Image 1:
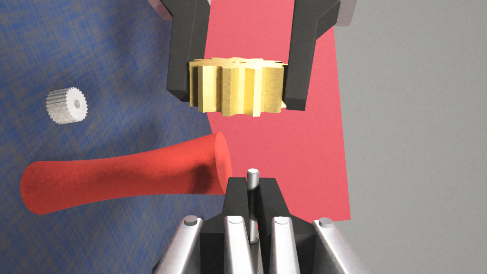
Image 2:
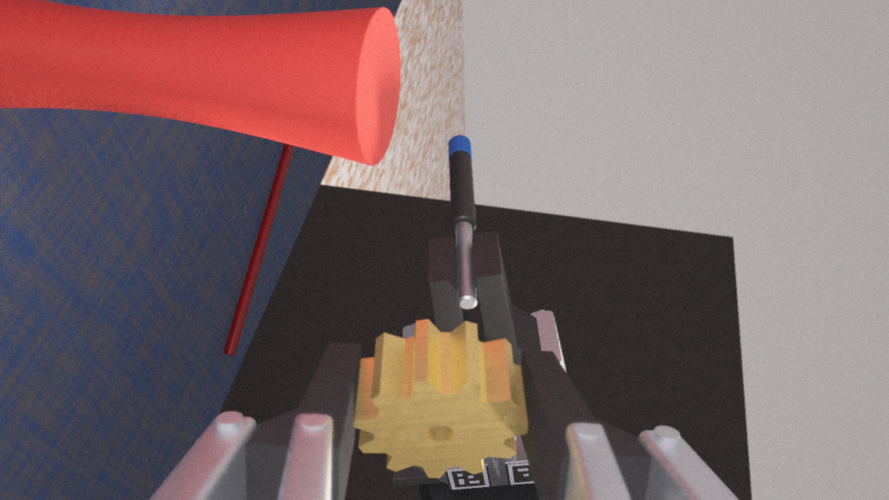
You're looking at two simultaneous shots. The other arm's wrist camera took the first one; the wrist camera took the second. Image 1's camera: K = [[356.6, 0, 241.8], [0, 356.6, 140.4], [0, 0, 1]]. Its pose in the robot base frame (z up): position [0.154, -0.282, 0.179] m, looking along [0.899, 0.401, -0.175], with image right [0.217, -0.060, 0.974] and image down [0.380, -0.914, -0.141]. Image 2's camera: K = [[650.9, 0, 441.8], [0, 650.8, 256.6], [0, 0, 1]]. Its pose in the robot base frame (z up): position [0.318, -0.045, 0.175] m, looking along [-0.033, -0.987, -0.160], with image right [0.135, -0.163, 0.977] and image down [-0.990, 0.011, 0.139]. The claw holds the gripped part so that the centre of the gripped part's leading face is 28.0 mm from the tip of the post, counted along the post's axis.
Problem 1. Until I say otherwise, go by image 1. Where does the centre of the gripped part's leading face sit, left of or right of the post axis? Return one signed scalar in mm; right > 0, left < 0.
-8
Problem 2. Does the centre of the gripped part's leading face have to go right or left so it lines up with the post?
Right
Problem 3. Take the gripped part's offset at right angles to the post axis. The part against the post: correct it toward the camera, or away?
toward the camera
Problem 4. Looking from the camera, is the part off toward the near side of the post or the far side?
Far side
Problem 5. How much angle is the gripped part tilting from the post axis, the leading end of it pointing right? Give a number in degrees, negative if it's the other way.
0
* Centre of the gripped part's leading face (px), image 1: [238, 104]
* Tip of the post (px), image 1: [253, 170]
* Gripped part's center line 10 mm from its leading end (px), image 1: [238, 80]
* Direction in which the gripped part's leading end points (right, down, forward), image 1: [-0.03, 0.95, 0.32]
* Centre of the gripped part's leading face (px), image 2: [440, 372]
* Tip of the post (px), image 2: [467, 303]
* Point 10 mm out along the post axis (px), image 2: [468, 330]
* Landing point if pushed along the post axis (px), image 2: [439, 293]
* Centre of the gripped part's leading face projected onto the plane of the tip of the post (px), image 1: [236, 165]
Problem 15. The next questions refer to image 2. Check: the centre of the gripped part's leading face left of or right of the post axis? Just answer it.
Left
